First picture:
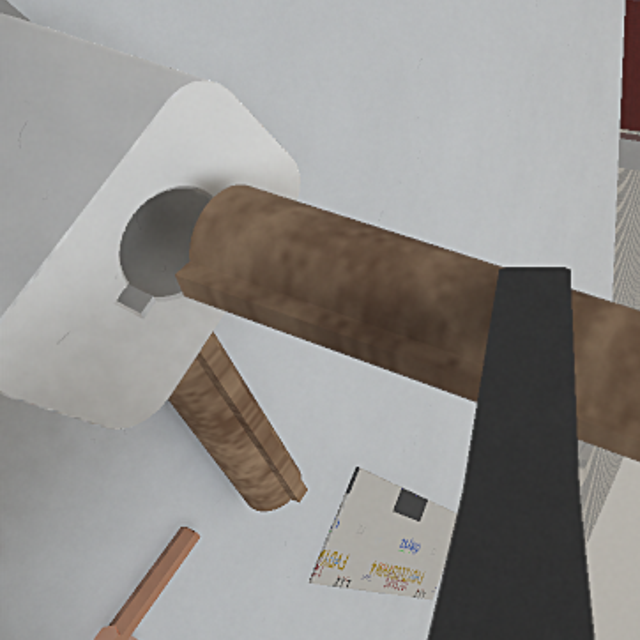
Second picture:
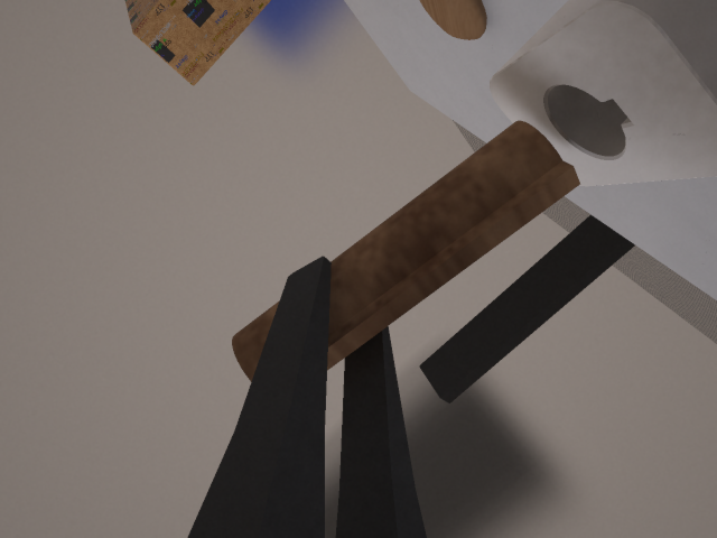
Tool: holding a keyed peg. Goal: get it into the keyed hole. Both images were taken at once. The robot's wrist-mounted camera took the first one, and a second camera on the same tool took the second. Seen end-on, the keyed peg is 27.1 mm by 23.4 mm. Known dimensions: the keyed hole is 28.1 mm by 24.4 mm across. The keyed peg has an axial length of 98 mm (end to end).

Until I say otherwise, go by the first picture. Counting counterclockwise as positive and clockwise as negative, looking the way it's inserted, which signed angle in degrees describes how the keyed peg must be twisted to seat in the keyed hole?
24°
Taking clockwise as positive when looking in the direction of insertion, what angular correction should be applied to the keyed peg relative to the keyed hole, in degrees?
-24°
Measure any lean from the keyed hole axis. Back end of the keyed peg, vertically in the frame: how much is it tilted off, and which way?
4°, up
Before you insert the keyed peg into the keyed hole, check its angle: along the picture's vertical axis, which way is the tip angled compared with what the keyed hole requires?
Down
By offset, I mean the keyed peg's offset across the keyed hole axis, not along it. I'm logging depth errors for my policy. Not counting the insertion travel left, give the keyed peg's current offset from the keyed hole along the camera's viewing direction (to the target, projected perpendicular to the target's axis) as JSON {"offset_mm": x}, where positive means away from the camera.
{"offset_mm": 1.2}
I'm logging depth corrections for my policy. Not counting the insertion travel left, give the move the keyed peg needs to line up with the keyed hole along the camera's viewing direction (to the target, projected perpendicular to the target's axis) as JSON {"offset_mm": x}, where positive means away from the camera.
{"offset_mm": -1.2}
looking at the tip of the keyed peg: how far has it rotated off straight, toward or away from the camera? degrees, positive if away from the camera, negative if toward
-8°
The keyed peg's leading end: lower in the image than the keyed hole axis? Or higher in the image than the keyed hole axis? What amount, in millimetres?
higher, 5.7 mm
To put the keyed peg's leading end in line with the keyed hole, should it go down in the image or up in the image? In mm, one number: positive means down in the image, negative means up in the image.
5.7
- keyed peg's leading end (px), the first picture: [231, 238]
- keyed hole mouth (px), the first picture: [176, 244]
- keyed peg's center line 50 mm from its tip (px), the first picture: [444, 310]
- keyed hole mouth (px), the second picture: [582, 123]
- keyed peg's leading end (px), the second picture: [540, 156]
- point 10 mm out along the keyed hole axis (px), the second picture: [555, 151]
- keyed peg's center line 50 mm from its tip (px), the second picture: [393, 266]
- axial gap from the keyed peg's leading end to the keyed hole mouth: 11.4 mm
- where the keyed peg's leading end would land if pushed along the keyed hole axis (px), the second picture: [570, 126]
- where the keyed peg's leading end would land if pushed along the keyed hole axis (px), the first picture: [193, 222]
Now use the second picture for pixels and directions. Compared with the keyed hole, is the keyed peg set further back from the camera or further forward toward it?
Further back
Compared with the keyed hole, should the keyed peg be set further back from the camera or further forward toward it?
Further forward
